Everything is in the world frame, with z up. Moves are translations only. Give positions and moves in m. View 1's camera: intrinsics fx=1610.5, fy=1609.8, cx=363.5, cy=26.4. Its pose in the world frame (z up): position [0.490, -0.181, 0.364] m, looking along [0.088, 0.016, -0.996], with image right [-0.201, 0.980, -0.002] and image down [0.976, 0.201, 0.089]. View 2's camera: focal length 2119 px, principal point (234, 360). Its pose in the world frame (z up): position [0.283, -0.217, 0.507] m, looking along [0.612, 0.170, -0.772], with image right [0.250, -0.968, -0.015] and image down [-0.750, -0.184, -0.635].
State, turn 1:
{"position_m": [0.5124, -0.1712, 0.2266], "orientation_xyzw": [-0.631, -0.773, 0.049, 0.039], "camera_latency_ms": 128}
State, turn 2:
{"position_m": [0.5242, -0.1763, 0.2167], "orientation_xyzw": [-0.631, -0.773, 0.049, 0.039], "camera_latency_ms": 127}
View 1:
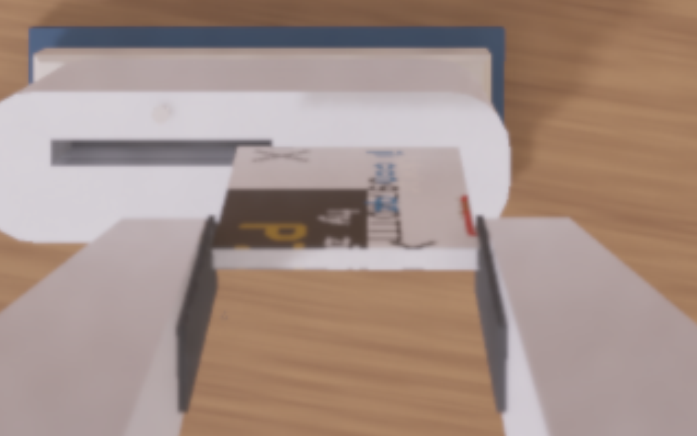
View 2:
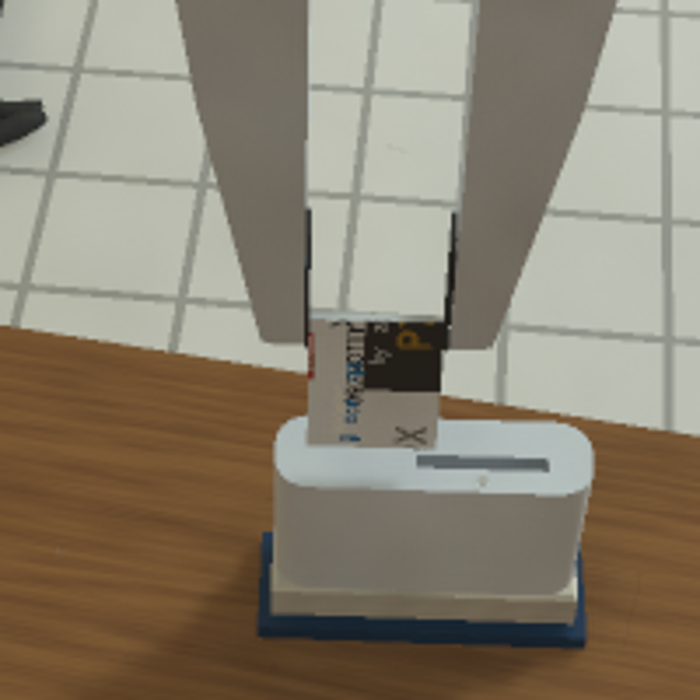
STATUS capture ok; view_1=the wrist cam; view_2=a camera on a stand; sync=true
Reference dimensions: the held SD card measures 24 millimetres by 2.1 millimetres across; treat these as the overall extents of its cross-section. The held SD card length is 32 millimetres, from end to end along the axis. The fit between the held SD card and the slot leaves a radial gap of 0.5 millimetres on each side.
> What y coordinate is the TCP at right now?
-0.1763

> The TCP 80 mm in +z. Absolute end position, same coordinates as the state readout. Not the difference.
[0.5242, -0.1763, 0.2967]

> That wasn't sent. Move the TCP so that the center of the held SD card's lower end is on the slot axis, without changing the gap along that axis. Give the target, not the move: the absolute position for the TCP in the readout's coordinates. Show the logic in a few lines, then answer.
Now at [0.5242, -0.1763, 0.2167]
Move by [0.0049, -0.0205, 0.0000]
x: 0.5242 + 0.0049 = 0.5291
y: -0.1763 - 0.0205 = -0.1968
z: 0.2167 + 0.0000 = 0.2167
Final answer: [0.5291, -0.1968, 0.2167]

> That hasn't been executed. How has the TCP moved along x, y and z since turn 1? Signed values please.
[0.0118, -0.0051, -0.0099]

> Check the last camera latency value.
127 ms
